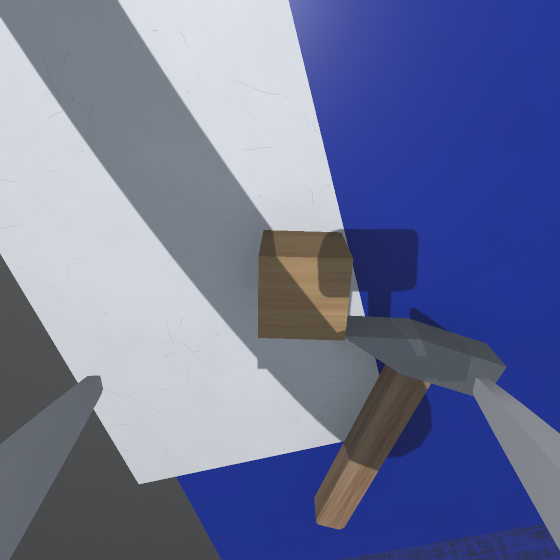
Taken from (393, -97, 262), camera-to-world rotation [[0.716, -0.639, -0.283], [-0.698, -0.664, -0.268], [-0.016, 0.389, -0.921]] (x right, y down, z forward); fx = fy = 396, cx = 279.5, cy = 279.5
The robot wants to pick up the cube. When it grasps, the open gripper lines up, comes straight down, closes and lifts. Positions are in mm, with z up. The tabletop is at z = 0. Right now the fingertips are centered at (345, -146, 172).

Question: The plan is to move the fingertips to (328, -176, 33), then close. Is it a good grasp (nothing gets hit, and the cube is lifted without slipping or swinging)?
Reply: Yes.

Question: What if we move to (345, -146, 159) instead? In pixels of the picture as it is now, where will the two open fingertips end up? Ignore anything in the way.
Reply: (120, 355) and (455, 356)
